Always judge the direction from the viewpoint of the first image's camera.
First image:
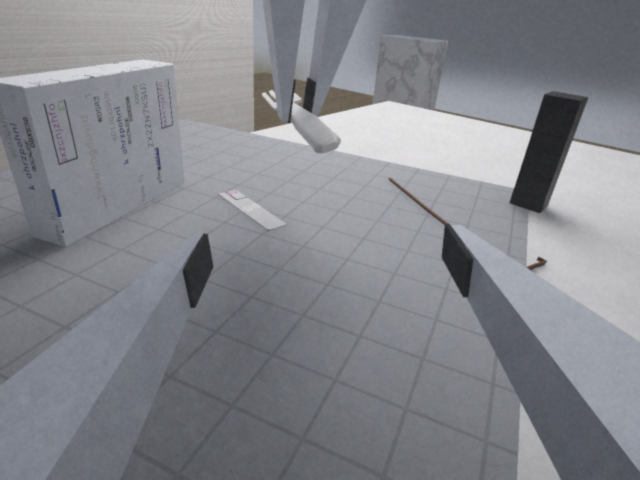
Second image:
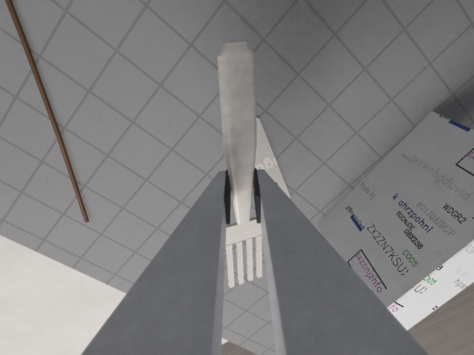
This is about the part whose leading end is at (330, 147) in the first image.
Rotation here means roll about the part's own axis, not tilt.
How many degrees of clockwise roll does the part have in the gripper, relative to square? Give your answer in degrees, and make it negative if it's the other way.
-23
